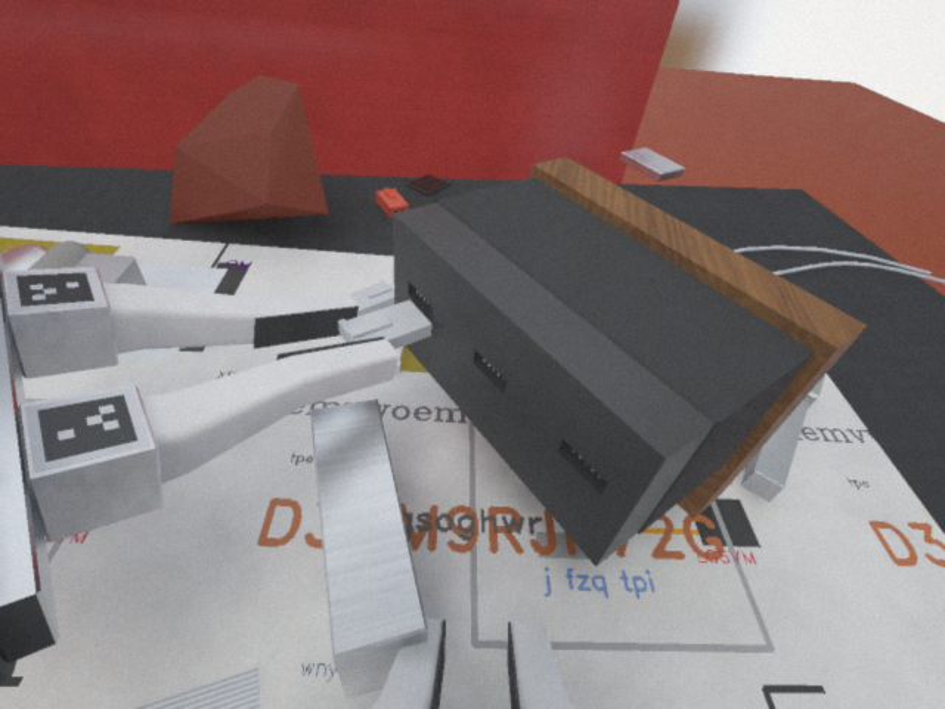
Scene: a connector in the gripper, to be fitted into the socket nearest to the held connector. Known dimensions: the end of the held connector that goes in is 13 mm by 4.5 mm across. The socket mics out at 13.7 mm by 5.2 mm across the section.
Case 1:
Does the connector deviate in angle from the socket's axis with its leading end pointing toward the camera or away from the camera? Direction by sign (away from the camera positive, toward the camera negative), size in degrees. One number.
-1
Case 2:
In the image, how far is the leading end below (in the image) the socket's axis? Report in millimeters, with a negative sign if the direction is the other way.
4.8
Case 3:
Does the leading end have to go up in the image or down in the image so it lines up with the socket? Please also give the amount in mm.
Up, 4.8 mm
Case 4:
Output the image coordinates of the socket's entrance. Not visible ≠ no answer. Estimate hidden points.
(420, 300)
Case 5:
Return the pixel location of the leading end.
(421, 317)
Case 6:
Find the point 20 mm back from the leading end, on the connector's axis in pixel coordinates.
(360, 338)
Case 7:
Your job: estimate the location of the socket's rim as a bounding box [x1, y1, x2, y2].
[408, 281, 433, 320]
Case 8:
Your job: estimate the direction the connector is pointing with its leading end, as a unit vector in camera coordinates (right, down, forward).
[0.81, -0.34, 0.47]
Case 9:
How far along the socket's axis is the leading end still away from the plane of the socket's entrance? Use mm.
0.4 mm
